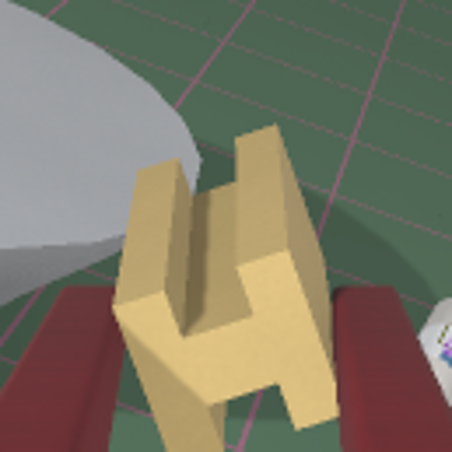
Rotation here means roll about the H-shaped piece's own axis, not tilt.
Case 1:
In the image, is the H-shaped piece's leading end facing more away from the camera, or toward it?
away
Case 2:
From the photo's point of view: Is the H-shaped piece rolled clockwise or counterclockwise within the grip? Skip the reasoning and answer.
counterclockwise
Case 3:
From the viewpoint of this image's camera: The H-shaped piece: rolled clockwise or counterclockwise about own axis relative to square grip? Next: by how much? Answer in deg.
counterclockwise, 19 deg
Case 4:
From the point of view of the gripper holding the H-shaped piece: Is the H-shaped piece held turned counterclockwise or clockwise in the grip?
counterclockwise
